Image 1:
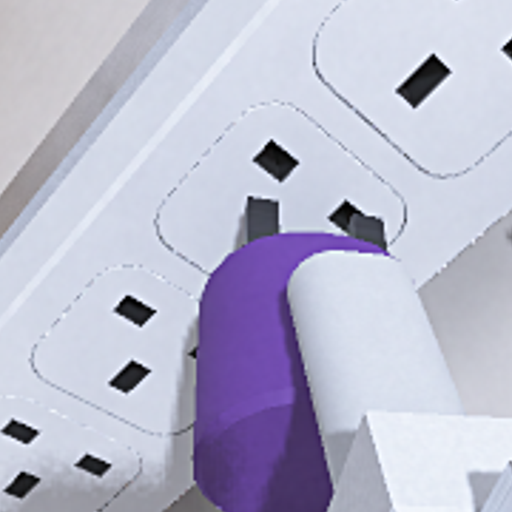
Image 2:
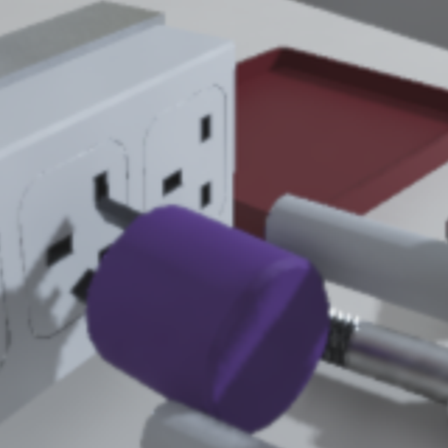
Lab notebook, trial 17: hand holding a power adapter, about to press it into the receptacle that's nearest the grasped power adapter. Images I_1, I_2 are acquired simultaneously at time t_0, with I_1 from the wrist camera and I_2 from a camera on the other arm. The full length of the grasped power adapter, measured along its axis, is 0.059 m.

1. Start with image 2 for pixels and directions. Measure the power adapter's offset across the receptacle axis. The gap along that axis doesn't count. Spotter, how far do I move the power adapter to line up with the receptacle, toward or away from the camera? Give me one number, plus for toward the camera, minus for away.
+2.8 mm
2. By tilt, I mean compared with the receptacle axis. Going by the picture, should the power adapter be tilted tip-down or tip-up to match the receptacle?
tip-down
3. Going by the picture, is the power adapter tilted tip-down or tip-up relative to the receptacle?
tip-up
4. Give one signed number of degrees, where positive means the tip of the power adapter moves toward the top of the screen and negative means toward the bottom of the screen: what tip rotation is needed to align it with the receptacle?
-5
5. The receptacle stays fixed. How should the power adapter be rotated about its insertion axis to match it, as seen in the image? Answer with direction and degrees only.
clockwise 31 degrees
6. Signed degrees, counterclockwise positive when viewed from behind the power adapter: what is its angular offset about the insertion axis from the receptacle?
+31
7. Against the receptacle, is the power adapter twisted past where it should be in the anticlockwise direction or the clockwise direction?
anticlockwise
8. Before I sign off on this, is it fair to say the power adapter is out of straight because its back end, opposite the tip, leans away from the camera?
No
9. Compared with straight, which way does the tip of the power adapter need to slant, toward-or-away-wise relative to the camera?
Toward the camera
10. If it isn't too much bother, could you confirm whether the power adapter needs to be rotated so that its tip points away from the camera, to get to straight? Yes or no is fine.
No
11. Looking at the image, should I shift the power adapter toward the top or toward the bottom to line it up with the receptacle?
Shift it toward the top of the image.
